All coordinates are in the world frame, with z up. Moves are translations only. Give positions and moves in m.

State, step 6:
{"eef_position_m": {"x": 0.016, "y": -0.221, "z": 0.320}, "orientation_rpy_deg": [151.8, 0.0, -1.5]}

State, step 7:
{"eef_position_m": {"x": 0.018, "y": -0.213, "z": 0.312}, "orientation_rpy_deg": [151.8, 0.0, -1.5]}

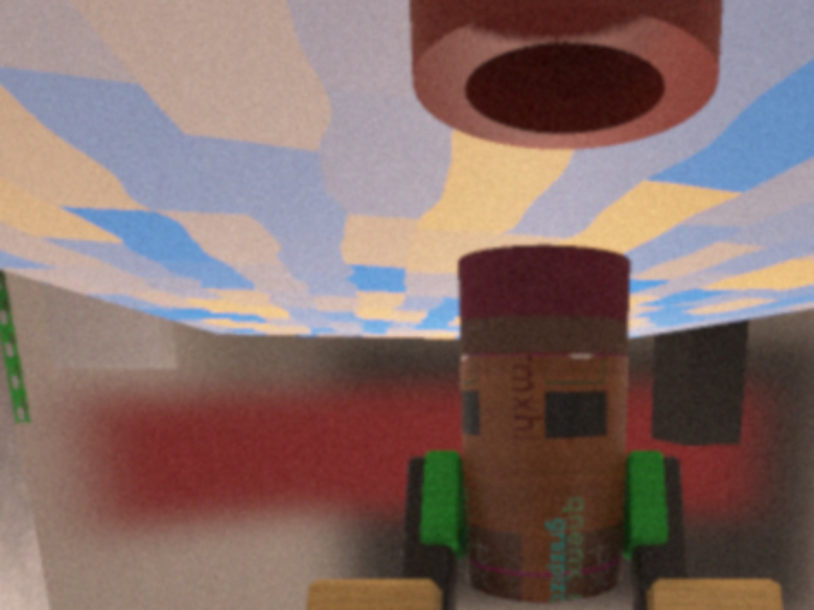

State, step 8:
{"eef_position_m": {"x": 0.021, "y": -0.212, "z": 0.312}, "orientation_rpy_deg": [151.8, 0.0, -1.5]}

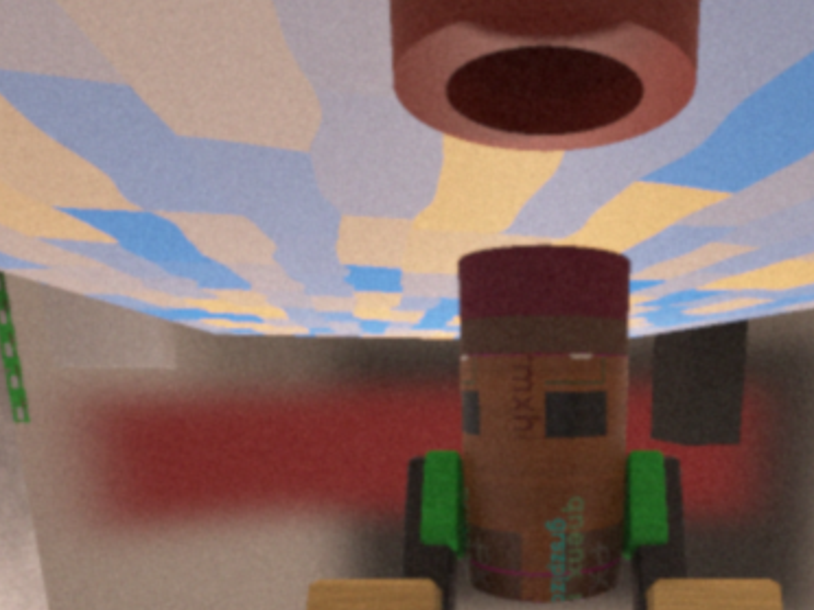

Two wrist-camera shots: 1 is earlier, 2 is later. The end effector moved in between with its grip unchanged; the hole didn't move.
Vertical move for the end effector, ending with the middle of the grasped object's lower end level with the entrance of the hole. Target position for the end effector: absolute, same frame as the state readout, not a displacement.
{"x": 0.021, "y": -0.212, "z": 0.293}
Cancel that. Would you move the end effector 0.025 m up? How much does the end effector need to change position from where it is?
{"x": 0.000, "y": 0.000, "z": 0.025}
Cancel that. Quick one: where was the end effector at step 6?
{"x": 0.016, "y": -0.221, "z": 0.320}
